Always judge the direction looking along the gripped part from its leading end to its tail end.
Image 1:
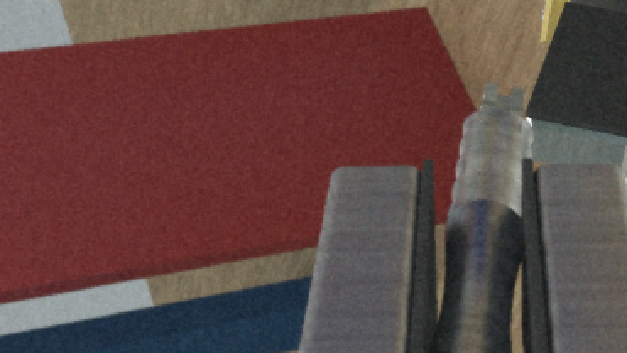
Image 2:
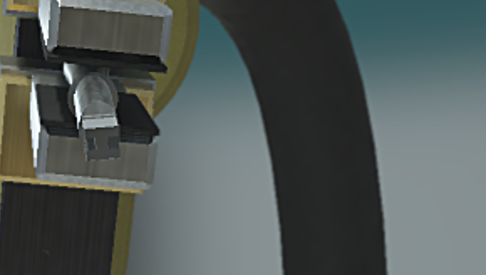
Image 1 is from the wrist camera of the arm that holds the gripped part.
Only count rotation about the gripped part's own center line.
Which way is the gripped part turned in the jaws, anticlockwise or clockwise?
Anticlockwise
